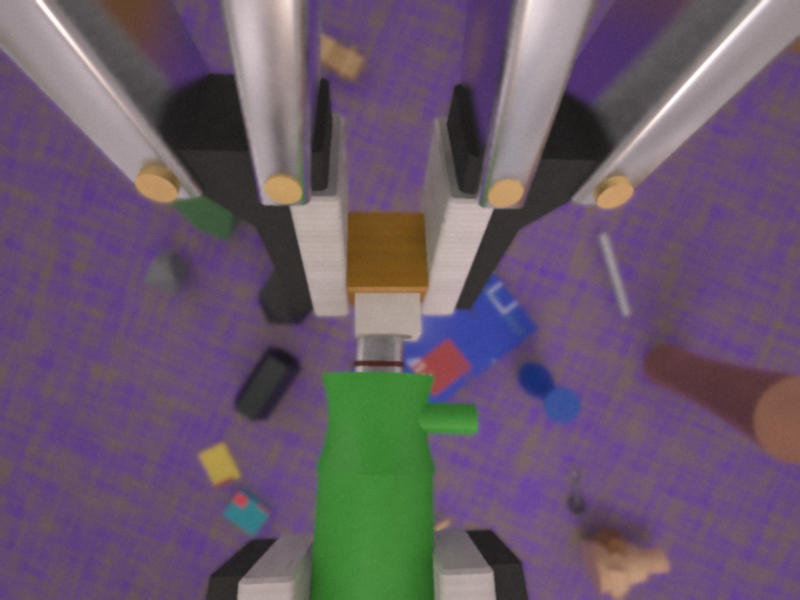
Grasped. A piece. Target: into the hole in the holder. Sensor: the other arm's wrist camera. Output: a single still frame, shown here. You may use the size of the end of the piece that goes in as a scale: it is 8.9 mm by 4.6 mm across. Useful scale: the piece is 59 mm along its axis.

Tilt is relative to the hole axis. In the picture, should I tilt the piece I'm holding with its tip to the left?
Yes
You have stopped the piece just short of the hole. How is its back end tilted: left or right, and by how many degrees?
Left, 2°
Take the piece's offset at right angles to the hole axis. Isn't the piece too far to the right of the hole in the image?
No
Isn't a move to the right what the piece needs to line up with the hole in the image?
Yes
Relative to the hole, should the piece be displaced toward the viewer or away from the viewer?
Away from the viewer
